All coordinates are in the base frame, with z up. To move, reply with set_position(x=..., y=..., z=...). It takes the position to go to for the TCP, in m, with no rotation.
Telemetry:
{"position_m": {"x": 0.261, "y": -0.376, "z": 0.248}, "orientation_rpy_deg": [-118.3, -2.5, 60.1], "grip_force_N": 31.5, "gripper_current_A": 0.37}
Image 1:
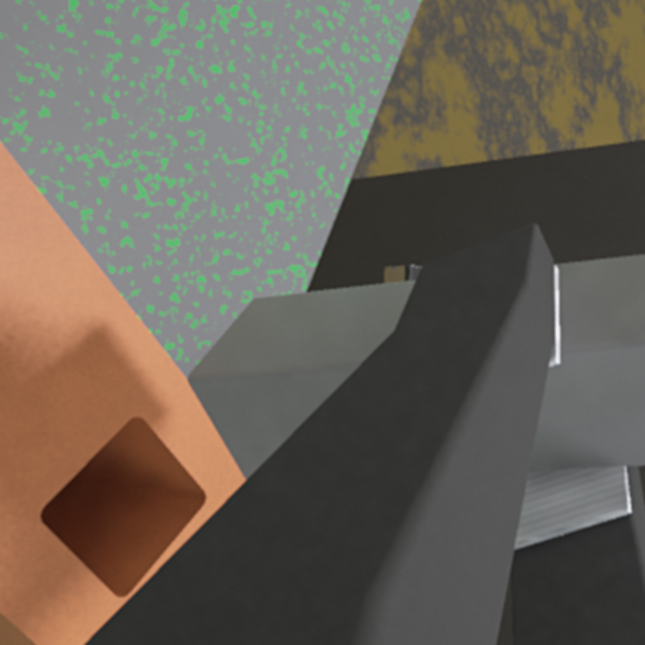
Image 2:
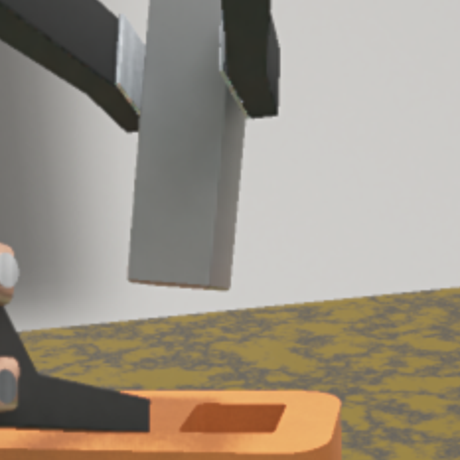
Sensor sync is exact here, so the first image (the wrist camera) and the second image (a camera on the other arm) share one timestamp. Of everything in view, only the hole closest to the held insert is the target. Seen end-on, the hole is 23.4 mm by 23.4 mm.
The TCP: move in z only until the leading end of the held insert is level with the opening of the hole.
set_position(x=0.261, y=-0.376, z=0.218)
